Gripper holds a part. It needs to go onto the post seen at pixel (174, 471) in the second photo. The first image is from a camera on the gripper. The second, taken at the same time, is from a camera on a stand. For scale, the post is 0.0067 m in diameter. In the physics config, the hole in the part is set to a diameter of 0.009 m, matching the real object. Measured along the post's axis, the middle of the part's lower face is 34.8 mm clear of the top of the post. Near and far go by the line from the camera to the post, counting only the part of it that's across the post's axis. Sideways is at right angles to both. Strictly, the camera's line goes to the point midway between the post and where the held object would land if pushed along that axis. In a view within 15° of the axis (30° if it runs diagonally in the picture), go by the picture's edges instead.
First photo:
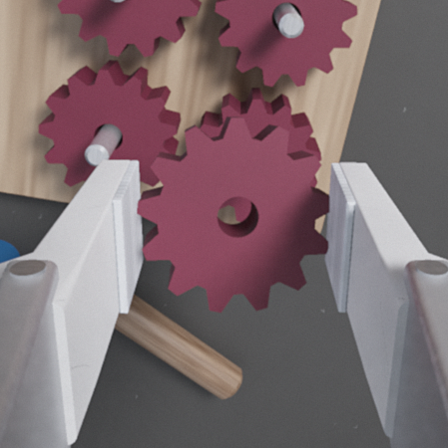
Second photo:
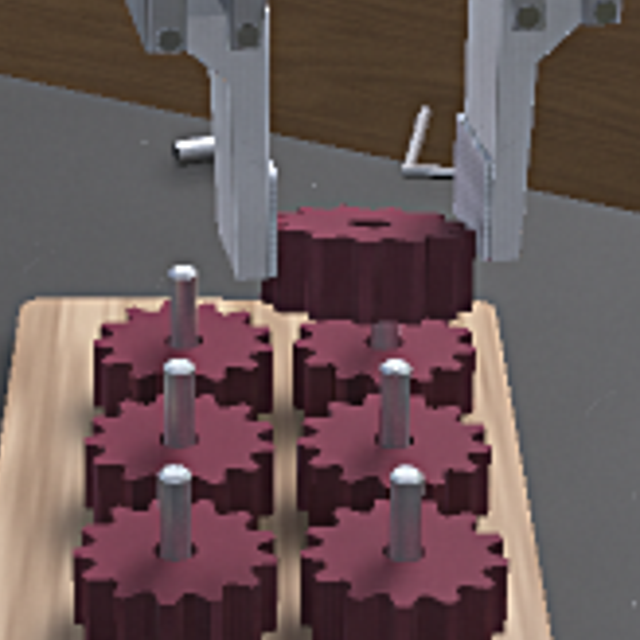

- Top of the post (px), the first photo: (96, 156)
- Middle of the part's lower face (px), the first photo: (232, 205)
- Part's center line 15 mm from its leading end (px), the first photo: (237, 216)
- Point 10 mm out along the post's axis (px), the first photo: (88, 168)
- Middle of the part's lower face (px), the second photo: (366, 304)
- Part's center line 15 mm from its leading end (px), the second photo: (369, 231)
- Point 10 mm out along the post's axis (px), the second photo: (174, 428)
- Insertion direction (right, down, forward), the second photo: [0.02, 0.92, 0.39]
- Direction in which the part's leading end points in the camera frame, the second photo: [-0.03, 0.99, 0.14]
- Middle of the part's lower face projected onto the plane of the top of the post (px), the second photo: (363, 455)
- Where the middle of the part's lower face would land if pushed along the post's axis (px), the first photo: (233, 158)

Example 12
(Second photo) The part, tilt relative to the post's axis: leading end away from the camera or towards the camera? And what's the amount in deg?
Towards, 15°

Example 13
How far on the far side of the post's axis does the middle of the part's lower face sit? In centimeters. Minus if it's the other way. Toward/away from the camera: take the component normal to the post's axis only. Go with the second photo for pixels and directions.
0.7

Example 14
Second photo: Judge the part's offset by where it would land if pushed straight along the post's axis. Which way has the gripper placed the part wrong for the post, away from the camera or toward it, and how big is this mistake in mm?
Away from the camera, 7 mm.

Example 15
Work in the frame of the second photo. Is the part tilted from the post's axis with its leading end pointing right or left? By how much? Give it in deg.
Left, 2°
